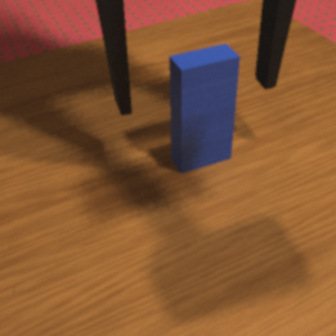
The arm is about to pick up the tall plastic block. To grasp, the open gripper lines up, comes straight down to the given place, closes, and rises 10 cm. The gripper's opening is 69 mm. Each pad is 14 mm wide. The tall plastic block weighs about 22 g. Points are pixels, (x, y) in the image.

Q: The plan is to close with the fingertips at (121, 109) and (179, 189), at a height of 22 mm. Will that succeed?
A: No
